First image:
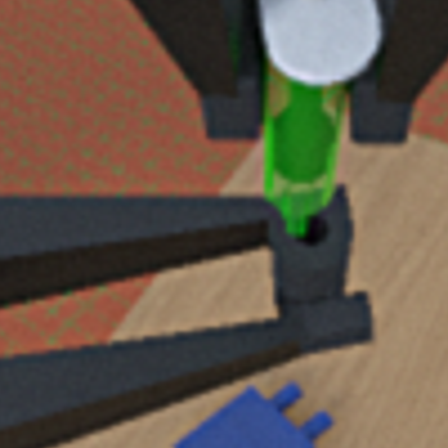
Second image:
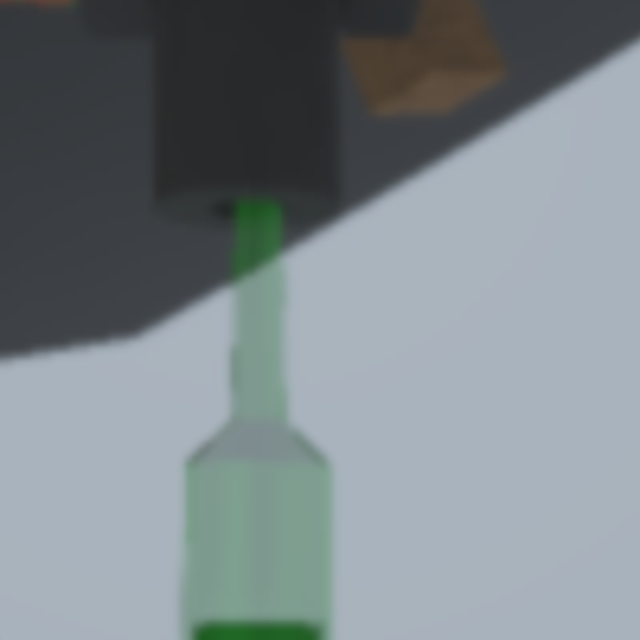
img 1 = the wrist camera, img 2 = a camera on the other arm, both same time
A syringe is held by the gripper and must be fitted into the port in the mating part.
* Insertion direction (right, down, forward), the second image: [0.00, -0.95, 0.32]
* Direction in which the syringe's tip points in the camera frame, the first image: [-0.04, 0.38, 0.92]
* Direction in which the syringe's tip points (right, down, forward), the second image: [0.00, -0.96, 0.29]
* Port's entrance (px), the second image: [247, 209]
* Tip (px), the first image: [295, 226]
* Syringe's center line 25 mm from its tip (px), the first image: [300, 166]
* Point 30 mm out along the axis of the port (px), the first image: [313, 155]
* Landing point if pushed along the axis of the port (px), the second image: [259, 202]
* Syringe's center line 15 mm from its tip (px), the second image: [258, 415]
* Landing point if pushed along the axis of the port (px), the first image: [295, 227]

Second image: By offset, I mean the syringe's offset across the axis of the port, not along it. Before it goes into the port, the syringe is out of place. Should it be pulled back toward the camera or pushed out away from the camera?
Pushed out

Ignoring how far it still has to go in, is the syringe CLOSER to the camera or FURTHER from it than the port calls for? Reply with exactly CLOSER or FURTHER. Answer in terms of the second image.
CLOSER
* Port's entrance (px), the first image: [311, 229]
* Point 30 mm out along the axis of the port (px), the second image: [247, 625]
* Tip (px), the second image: [259, 205]
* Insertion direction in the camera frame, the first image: [-0.01, 0.38, 0.92]

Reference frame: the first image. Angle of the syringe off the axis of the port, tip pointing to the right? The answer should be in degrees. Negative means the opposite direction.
-2
